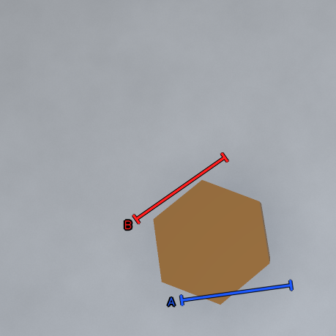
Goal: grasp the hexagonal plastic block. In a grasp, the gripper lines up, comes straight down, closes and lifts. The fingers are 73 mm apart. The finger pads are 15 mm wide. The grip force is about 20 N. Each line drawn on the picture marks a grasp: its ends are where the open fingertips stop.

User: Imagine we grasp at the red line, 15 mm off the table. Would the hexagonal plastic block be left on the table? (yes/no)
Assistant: yes
